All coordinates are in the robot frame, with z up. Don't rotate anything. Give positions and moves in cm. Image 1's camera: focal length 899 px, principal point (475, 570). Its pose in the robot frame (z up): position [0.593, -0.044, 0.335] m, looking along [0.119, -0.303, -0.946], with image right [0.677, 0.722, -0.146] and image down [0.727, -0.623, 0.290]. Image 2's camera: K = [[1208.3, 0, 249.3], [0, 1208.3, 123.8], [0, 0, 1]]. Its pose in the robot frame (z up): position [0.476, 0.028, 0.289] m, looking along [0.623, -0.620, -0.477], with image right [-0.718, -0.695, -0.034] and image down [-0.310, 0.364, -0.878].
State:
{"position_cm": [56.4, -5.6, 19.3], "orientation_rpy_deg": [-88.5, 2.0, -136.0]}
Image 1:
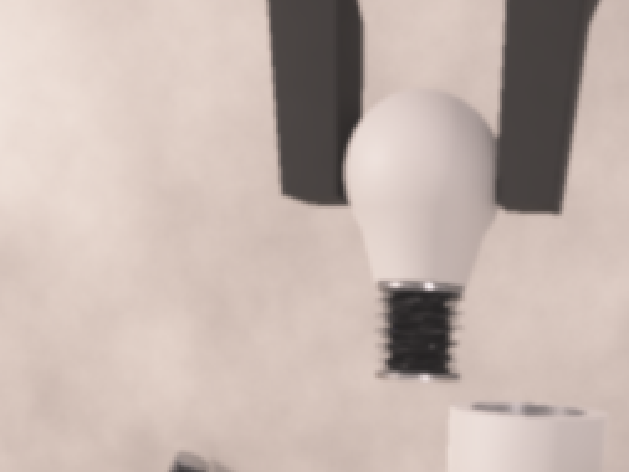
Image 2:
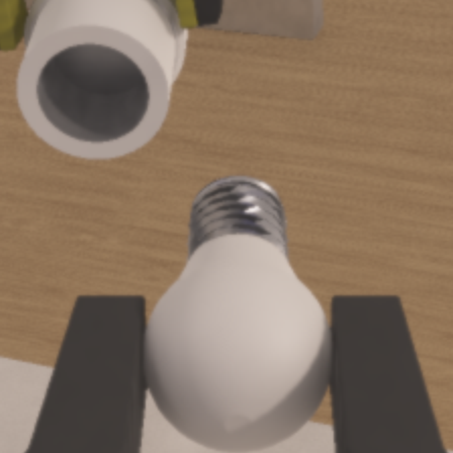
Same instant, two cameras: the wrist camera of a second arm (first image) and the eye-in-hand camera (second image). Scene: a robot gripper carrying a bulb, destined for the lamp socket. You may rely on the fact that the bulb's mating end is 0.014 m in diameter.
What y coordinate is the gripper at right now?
-5.6

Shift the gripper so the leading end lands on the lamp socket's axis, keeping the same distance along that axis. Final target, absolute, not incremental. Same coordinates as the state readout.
[57.7, -4.2, 21.2]
